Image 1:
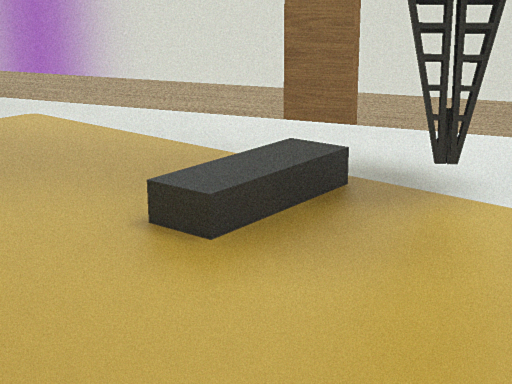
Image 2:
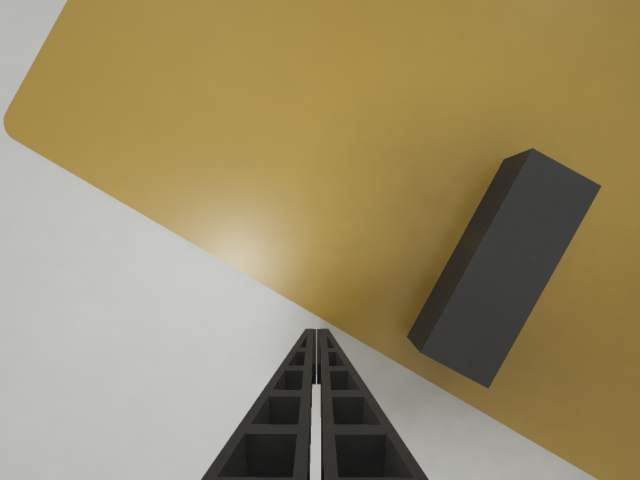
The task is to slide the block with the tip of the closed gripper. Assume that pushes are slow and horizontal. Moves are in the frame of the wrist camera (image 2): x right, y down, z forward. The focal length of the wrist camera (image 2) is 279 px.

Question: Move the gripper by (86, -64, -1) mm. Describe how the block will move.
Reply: It slides, and turns clockwise by about 15° (seen from above).

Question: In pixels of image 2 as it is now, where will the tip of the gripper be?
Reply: (533, 177)

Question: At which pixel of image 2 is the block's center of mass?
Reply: (496, 267)

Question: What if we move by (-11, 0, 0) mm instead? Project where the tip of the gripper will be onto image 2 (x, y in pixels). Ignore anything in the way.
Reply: (290, 337)

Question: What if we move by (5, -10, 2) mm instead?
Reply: (328, 312)

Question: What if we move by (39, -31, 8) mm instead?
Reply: (408, 259)

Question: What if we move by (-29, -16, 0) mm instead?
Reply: (245, 297)
